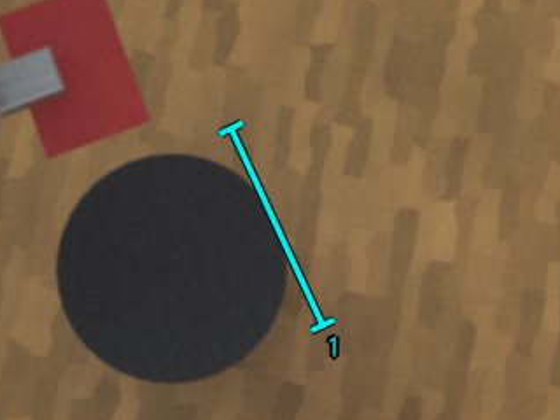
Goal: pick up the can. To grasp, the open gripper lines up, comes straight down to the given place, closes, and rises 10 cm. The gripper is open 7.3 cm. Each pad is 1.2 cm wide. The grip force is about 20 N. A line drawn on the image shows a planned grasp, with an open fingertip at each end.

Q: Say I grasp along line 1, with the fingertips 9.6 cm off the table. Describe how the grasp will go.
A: It slips out as the fingers close.
